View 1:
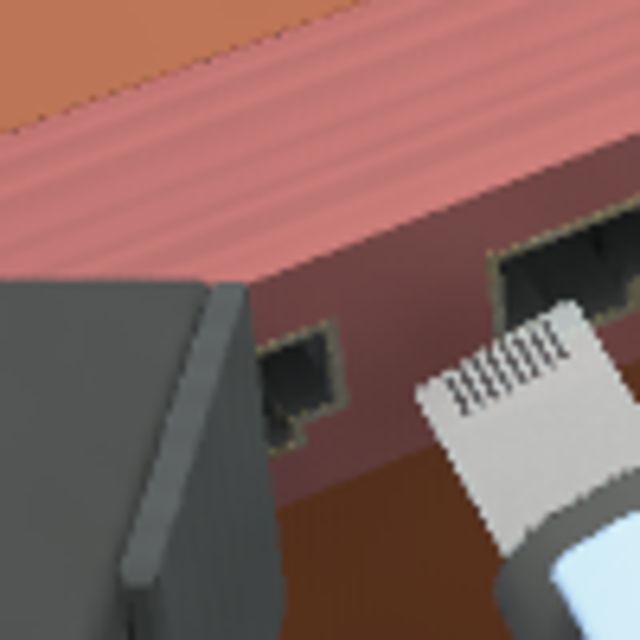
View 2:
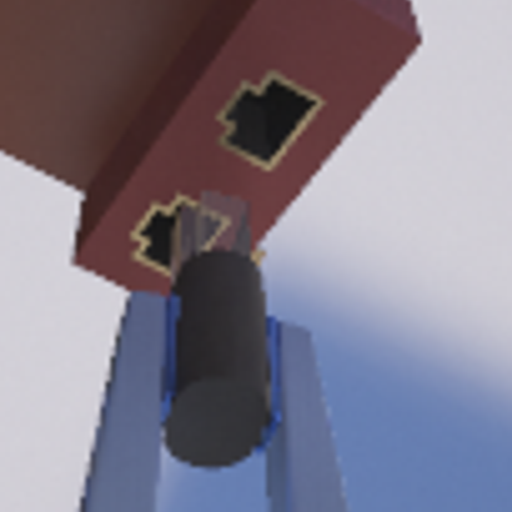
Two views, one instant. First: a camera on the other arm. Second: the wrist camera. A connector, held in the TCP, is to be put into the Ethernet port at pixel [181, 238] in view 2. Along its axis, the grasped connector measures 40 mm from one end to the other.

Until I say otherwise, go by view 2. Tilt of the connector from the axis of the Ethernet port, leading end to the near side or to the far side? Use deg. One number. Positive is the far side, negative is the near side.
1
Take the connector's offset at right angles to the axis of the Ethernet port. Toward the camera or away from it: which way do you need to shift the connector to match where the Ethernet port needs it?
Away
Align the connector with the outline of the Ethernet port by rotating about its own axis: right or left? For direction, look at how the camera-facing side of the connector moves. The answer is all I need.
right
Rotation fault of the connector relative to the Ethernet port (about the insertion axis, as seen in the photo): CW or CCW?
CCW
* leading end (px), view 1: [508, 369]
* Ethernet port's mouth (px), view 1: [587, 263]
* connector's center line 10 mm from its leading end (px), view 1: [573, 481]
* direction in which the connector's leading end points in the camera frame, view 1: [-0.45, -0.69, 0.56]
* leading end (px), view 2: [214, 226]
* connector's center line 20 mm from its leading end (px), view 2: [215, 317]
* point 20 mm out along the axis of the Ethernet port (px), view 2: [175, 327]
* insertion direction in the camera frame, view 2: [0.04, -0.59, 0.81]
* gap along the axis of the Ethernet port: 6.2 mm
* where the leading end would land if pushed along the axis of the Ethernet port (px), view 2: [215, 201]
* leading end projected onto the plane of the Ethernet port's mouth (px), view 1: [467, 304]
